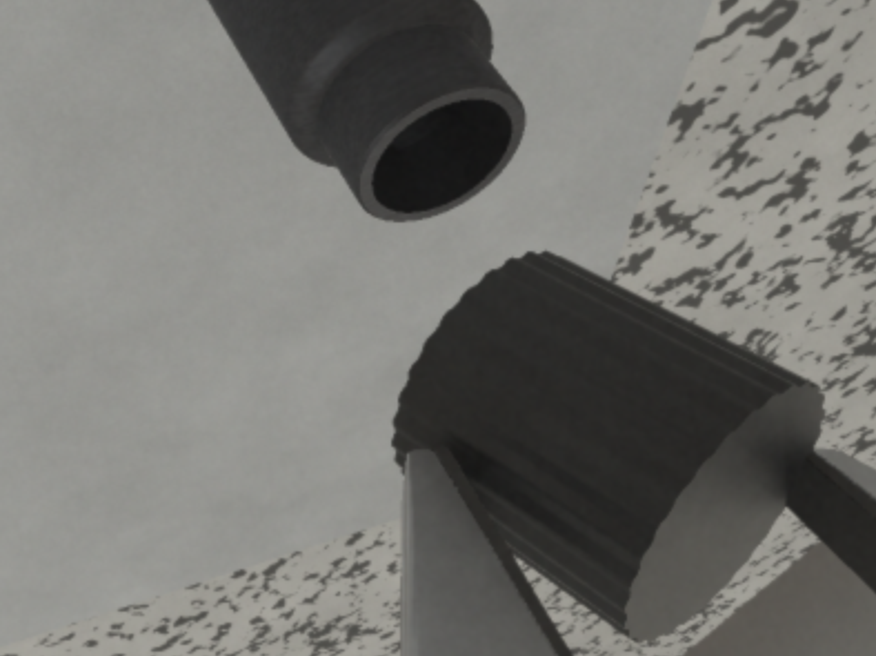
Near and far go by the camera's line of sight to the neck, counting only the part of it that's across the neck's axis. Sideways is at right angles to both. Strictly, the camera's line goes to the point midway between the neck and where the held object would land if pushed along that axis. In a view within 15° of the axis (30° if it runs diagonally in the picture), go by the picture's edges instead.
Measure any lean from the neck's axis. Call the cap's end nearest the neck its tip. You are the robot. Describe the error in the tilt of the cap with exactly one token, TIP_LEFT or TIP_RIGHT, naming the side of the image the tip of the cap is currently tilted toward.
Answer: TIP_LEFT
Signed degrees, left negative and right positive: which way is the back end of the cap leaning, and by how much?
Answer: +24°
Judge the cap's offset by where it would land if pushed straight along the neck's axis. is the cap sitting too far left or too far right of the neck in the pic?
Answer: too far left
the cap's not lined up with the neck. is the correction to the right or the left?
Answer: to the right
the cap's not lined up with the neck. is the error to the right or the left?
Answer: to the left
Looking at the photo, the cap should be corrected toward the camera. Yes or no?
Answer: No
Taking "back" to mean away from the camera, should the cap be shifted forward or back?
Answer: back
